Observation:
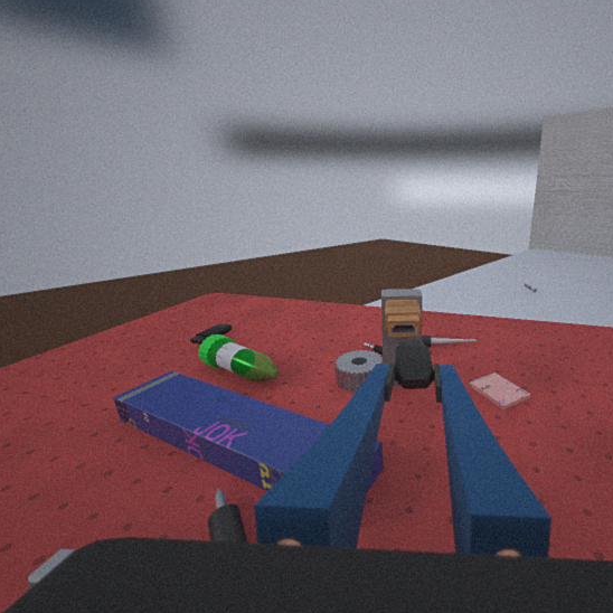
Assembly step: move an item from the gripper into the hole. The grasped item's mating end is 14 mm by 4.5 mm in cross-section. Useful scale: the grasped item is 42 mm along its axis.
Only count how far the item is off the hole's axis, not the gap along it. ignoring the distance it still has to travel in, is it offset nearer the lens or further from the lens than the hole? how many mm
further from the lens, 2.7 mm
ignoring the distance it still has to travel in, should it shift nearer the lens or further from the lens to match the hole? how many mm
nearer the lens, 2.7 mm
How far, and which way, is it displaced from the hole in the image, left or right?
3.5 mm right
